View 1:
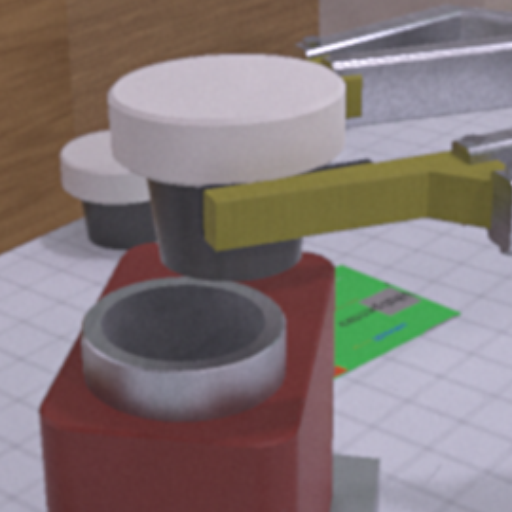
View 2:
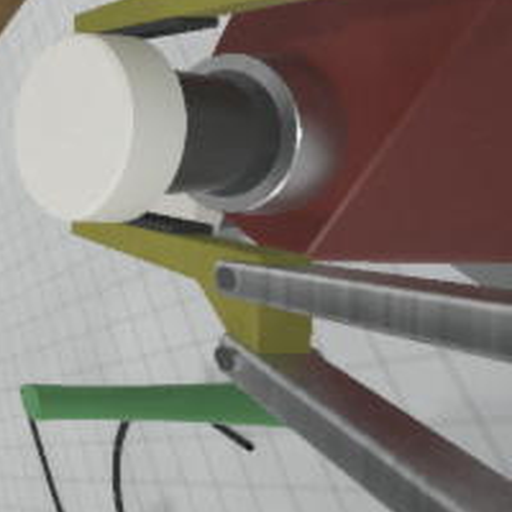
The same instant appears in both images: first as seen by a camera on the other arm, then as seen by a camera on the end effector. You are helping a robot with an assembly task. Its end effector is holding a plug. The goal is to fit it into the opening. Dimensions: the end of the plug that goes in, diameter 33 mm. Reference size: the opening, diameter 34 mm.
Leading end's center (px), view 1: (230, 253)
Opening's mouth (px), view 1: (182, 321)
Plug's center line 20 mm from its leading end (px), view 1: (227, 160)
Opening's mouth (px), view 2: (220, 133)
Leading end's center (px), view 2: (204, 133)
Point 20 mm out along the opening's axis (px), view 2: (146, 132)
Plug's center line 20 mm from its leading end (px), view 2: (124, 129)
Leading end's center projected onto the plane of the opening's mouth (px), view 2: (258, 134)
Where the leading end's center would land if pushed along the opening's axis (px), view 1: (231, 312)
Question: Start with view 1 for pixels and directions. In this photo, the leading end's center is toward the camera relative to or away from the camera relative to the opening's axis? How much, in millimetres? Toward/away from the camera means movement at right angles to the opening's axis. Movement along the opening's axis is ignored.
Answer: 3.6 mm away
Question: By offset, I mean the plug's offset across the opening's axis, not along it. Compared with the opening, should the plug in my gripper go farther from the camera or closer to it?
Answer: It should go closer to the camera.
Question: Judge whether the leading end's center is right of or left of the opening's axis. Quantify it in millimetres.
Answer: 10.2 mm right
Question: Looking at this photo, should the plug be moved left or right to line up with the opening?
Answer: It should be moved left.
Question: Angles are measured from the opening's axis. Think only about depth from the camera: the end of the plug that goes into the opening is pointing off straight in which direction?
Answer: Toward the camera
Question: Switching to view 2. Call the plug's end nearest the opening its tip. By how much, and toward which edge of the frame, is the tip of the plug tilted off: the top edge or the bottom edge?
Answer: 2.3° toward the bottom edge
